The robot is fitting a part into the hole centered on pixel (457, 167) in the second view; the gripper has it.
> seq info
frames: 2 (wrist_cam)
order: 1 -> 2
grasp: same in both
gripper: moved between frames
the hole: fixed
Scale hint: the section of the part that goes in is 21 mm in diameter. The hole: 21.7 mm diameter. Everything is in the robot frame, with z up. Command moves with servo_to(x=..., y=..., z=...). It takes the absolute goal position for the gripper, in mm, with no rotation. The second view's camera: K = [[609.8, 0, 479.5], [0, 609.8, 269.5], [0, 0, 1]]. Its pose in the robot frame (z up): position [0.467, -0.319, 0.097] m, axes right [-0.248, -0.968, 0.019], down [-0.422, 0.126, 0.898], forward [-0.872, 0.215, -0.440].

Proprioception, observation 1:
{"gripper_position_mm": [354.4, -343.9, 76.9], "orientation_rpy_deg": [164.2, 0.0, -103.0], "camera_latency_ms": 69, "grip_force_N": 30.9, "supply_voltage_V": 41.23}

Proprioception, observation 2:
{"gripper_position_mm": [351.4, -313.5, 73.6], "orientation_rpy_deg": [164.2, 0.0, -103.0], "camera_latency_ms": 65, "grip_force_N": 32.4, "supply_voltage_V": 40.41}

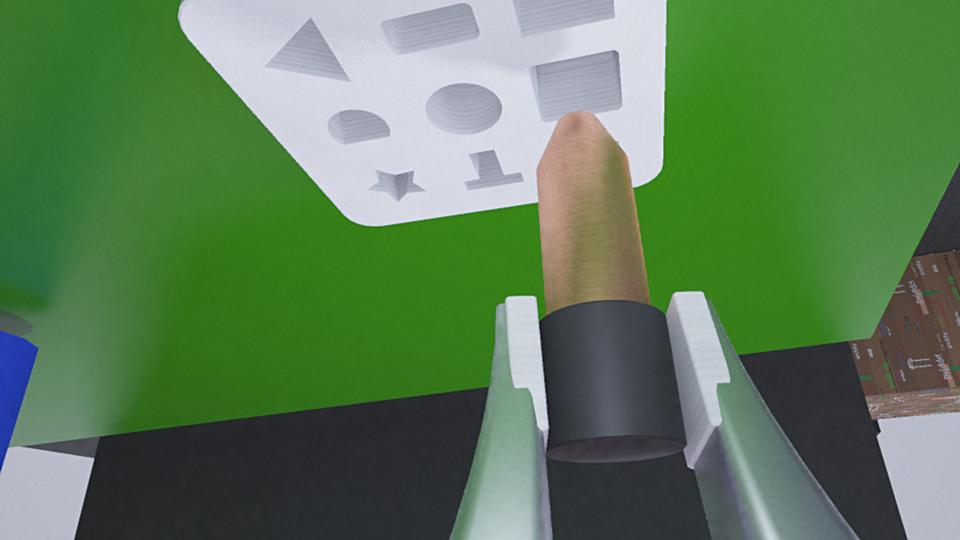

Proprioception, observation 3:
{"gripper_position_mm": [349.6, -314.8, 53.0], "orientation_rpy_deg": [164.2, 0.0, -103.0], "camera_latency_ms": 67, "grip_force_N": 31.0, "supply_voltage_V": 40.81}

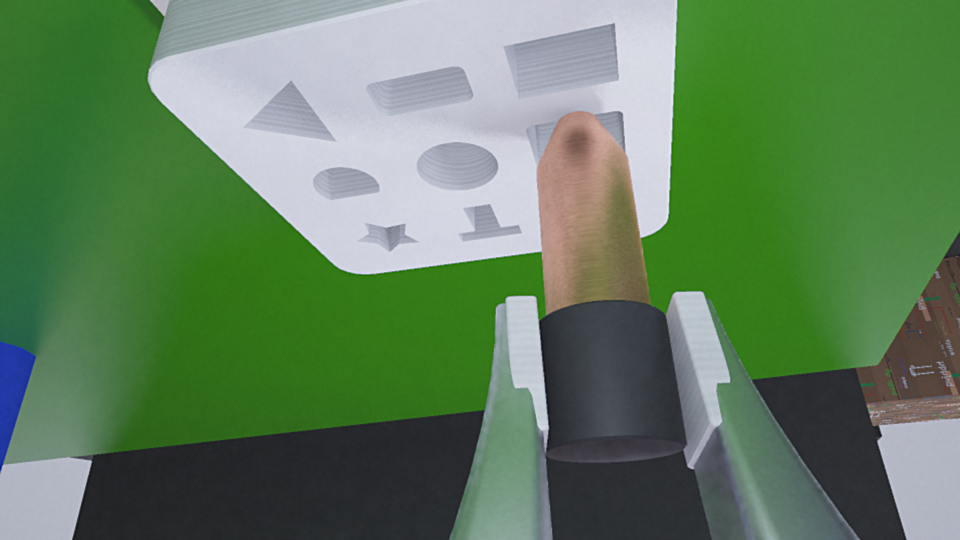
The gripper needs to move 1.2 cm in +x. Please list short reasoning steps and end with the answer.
Now at [349.6, -314.8, 53.0]
Move by [12.0, 0.0, 0.0]
x: 349.6 + 12.0 = 361.6
y: -314.8 + 0.0 = -314.8
z: 53.0 + 0.0 = 53.0
=> servo_to(x=361.6, y=-314.8, z=53.0)
